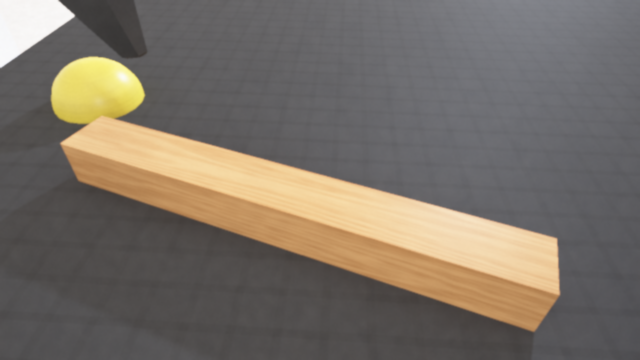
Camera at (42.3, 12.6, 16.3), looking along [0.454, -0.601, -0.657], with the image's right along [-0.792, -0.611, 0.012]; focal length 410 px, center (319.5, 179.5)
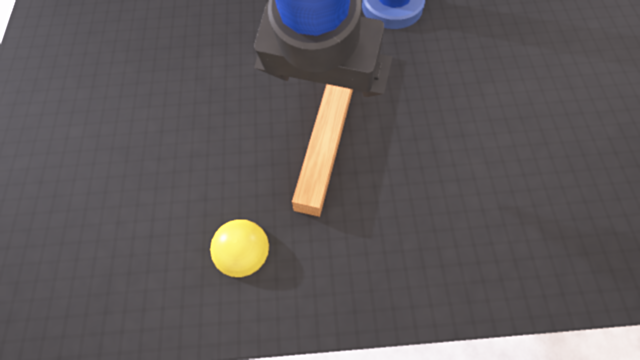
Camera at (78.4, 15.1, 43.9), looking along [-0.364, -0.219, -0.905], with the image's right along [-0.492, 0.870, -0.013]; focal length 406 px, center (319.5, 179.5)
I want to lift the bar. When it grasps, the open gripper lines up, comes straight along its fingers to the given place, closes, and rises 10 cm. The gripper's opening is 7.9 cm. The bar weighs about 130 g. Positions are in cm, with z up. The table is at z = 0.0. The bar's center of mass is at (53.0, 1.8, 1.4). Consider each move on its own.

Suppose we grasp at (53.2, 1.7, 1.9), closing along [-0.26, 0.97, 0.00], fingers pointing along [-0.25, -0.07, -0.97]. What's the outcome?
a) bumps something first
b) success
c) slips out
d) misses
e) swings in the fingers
b

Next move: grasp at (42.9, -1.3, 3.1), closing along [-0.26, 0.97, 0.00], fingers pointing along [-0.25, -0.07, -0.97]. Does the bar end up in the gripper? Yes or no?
No

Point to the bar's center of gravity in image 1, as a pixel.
(280, 205)

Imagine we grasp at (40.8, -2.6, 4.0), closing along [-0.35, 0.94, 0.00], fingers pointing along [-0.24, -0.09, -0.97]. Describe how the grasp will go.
The fingers miss it, and close on air.

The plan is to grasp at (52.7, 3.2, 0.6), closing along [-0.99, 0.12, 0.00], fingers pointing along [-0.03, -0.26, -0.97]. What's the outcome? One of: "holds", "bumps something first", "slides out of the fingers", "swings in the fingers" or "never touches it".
bumps something first

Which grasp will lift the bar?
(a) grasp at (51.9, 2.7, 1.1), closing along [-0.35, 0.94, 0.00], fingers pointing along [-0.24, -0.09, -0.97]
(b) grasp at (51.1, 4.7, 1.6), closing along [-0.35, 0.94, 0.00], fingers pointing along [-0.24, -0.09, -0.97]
(a)

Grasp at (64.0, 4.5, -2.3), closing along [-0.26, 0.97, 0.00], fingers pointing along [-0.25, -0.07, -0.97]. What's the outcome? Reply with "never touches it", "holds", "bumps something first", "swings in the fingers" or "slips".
bumps something first
